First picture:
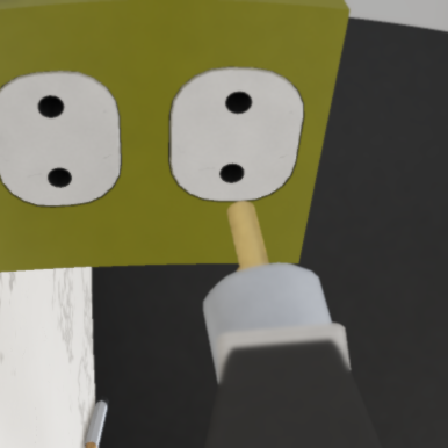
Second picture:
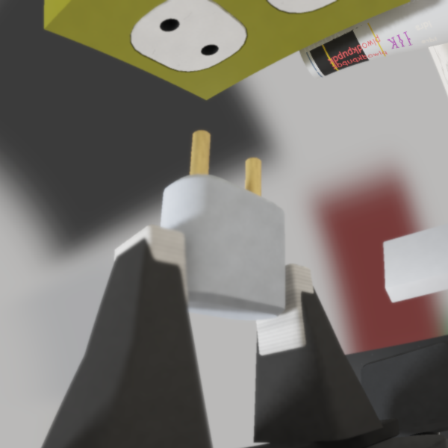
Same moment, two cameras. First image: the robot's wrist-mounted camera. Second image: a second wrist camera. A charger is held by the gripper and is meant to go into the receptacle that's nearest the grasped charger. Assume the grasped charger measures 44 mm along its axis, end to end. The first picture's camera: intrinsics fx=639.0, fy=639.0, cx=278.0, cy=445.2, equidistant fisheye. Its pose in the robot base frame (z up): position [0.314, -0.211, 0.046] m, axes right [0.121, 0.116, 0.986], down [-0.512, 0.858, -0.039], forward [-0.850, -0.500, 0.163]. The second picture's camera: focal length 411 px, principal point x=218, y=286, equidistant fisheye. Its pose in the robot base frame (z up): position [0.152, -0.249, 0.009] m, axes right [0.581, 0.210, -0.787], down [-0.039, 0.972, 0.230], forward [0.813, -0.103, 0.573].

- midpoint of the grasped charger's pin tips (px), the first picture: x=244, y=239
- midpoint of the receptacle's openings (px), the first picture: x=235, y=139
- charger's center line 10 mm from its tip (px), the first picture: x=255, y=287
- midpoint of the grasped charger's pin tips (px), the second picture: x=229, y=147
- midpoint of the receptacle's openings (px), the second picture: x=190, y=38
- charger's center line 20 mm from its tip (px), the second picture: x=226, y=216
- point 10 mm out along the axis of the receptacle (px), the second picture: x=197, y=62
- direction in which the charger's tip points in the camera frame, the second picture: [0.04, -0.98, 0.21]
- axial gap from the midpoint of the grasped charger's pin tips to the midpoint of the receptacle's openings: 38.6 mm
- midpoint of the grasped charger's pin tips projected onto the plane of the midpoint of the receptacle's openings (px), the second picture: x=200, y=40
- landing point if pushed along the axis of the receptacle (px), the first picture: x=230, y=126

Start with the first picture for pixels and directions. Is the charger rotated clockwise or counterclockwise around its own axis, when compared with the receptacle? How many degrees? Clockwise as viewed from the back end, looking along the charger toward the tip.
11° counterclockwise

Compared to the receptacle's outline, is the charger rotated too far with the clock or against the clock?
against

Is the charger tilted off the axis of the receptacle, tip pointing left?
yes

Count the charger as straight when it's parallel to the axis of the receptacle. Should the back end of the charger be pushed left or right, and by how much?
Left, 5°

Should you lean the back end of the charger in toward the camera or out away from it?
toward

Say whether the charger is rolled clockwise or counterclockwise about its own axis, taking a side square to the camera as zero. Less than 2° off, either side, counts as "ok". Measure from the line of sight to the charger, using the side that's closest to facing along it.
clockwise

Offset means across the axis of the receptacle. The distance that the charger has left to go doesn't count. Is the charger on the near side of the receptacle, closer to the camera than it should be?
Yes

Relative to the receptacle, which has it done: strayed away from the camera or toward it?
toward

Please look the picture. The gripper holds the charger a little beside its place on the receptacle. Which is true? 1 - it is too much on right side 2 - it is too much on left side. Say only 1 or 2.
2
